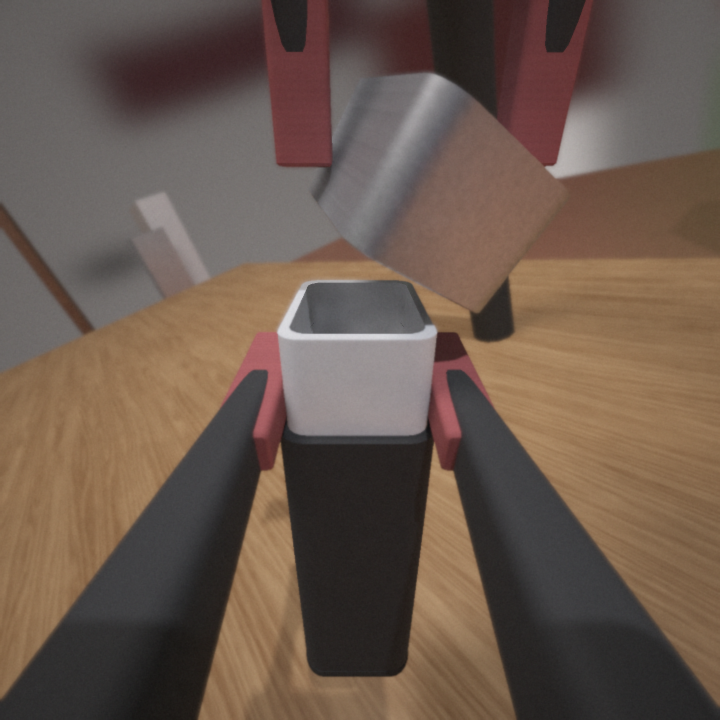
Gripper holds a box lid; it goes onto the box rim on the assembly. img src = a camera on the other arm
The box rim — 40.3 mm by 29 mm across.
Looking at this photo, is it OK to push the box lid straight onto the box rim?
No. Swing the box lid's back end 30° left, pivoting on its leading end. Twist it 18° clockwise, as seen from its back end. Shift the box lid 6.1 mm left and 4.3 mm to the near side. Then push it straight on.
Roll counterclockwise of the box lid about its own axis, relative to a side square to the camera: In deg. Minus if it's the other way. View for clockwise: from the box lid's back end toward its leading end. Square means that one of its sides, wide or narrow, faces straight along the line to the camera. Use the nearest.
27
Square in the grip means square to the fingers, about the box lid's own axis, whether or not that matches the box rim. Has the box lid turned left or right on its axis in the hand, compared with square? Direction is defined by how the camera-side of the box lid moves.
right
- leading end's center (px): x=386, y=245
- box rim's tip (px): x=357, y=303
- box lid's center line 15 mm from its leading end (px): x=426, y=179
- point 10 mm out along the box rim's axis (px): x=357, y=257
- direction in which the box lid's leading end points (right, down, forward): [-0.50, 0.76, 0.41]
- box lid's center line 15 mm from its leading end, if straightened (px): x=388, y=167
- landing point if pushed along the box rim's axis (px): x=384, y=297
